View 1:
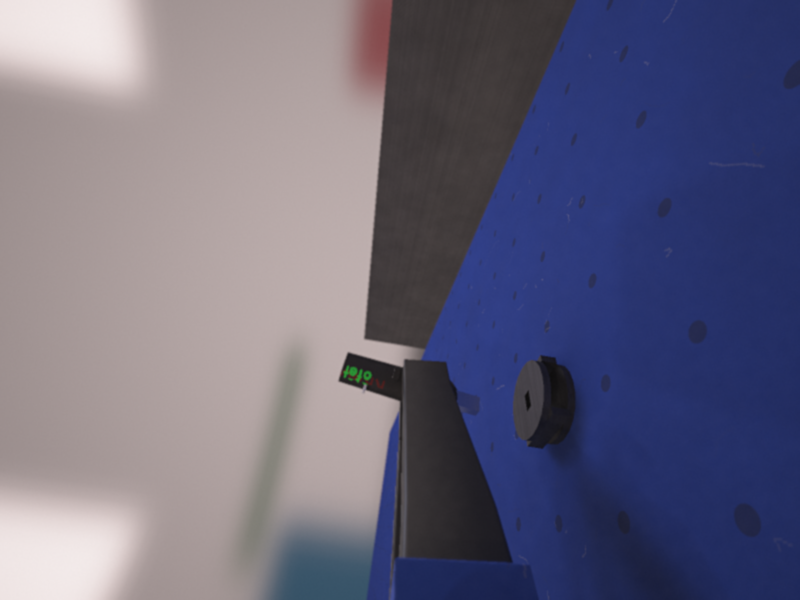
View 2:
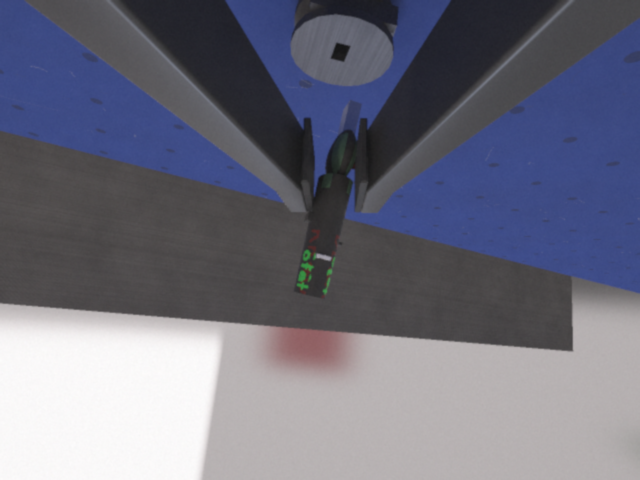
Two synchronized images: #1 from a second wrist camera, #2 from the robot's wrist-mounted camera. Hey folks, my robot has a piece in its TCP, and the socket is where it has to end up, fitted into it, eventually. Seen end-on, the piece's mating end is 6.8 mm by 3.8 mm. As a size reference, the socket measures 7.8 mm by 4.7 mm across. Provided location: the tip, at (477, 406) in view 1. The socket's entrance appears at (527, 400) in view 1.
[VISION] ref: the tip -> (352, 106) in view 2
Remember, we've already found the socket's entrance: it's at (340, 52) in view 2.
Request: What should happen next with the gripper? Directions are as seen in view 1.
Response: Swing the piece's rear end 7° toward the bottom of the picture, pivoting on its tip. Move the piece 5 mm toward the top of the picture and 2 mm nearer to the camera. Then guide it straight in.
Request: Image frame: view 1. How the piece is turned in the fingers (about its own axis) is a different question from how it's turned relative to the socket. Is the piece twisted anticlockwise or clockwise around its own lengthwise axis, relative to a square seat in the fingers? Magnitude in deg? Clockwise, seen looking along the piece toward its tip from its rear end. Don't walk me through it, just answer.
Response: 15° clockwise
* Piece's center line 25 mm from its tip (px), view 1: (419, 389)
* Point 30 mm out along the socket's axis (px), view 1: (455, 389)
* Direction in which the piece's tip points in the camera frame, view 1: [0.96, 0.29, 0.04]
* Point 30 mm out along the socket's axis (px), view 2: (330, 139)
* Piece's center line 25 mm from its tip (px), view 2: (334, 185)
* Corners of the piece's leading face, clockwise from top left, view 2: (350, 99), (362, 103), (354, 113), (343, 109)
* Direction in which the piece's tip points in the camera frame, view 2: [0.22, -0.97, 0.12]
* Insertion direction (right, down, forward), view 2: [0.11, -0.98, 0.19]
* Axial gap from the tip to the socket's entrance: 20 mm
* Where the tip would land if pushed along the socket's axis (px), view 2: (358, 49)
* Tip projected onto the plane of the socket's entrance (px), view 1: (524, 414)
